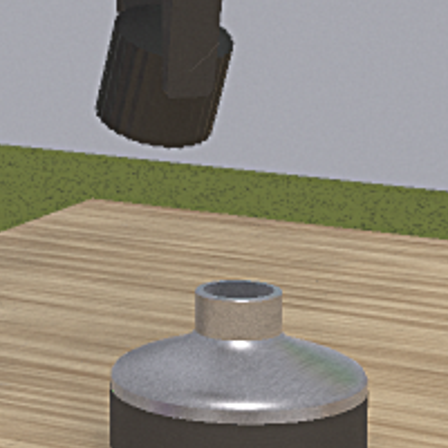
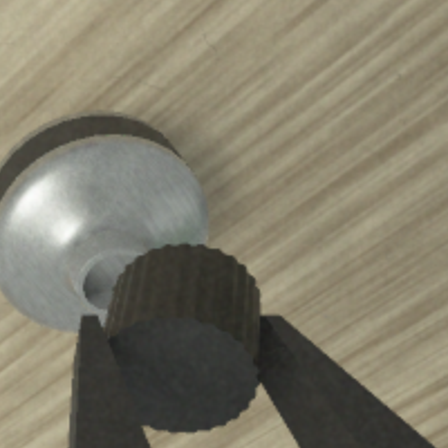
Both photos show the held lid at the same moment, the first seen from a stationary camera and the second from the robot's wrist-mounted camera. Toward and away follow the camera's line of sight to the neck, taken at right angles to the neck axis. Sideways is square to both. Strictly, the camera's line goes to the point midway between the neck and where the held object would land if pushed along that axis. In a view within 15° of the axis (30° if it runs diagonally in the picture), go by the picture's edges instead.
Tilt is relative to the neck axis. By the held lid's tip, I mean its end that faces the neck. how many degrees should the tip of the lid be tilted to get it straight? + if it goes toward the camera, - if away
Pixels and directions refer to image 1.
+17°
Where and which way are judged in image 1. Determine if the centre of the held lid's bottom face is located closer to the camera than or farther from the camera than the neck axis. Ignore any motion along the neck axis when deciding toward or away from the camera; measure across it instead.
closer
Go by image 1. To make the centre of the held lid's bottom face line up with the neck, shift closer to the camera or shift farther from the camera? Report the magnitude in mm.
6.4 mm farther
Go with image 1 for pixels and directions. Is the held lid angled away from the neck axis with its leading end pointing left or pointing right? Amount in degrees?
12 deg left
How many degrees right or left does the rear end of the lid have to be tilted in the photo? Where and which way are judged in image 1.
12° left.
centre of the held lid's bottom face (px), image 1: (153, 118)
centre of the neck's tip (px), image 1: (238, 289)
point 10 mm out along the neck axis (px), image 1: (239, 248)
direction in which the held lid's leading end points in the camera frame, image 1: [-0.12, 0.86, 0.50]
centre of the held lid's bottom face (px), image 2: (183, 302)
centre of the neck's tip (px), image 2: (115, 283)
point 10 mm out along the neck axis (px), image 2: (125, 304)
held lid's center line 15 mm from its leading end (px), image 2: (177, 351)
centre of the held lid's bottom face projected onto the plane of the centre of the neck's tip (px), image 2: (130, 207)
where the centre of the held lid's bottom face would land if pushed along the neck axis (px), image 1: (152, 294)
